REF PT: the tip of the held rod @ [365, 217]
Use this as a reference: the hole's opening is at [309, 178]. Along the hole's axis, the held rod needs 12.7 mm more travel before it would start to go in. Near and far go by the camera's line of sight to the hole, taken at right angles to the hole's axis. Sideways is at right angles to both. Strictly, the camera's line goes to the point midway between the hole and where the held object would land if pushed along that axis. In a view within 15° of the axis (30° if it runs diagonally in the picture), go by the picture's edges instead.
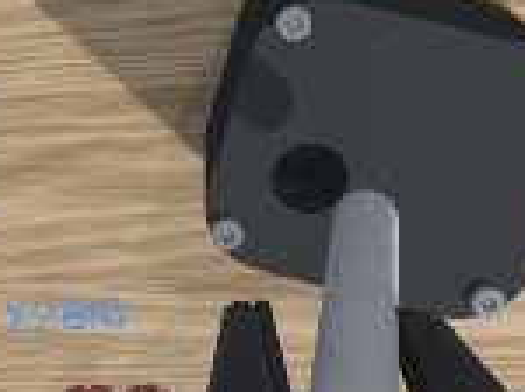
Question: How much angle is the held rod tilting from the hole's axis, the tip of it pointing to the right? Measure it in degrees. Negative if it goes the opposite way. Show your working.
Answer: Tip at [365, 217]
50 mm back along its center line: [354, 379]
If it were straight, that would be at [427, 389]
The difference has a component of 66.9 px to the left
At about 9.2 px/mm, that's 66.9 / 9.2 = 7.3 mm
Its rear end leans asin(7.3 / 50) = 8° that way, so its tip points to the right
Final answer: 8
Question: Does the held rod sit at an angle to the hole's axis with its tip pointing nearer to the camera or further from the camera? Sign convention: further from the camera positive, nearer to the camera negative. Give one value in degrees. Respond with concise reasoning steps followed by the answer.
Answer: Tip at [365, 217]
50 mm back along its center line: [354, 379]
If it were straight, that would be at [427, 389]
The difference has a component of 23.1 px nearer to the camera
At about 7.8 px/mm, that's 23.1 / 7.8 = 3.0 mm
Its rear end leans asin(3.0 / 50) = 3° that way, so its tip points further from the camera
Final answer: 3
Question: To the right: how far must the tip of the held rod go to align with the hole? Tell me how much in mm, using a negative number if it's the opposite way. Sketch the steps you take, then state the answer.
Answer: Tip at [365, 217], hole at [309, 178]
Gap along the axis ≈ 12.7 mm
Pushed straight in, it lands at [355, 188]
Its miss has a component of 41.2 px to the right
Scale that way ≈ 6.23 px/mm
Offset = 41.2 / 6.23 = 6.6 mm
Final answer: -6.6
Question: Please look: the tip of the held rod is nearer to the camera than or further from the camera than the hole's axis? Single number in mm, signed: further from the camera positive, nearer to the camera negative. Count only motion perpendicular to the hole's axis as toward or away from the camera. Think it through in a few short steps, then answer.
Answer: Tip at [365, 217], hole at [309, 178]
Gap along the axis ≈ 12.7 mm
Pushed straight in, it lands at [355, 188]
Its miss has a component of 21.4 px further from the camera
Scale that way ≈ 5.62 px/mm
Offset = 21.4 / 5.62 = 3.8 mm
Final answer: 3.8
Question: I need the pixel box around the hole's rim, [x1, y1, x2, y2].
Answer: [271, 143, 348, 213]
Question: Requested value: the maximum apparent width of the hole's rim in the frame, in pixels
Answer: 77
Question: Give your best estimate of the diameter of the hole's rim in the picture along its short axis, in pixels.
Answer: 69
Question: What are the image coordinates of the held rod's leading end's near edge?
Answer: [359, 193]
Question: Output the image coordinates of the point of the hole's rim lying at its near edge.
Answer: [299, 145]
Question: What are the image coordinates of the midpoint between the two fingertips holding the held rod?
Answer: [329, 319]
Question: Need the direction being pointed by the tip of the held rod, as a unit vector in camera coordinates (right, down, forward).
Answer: [0.31, -0.33, 0.89]
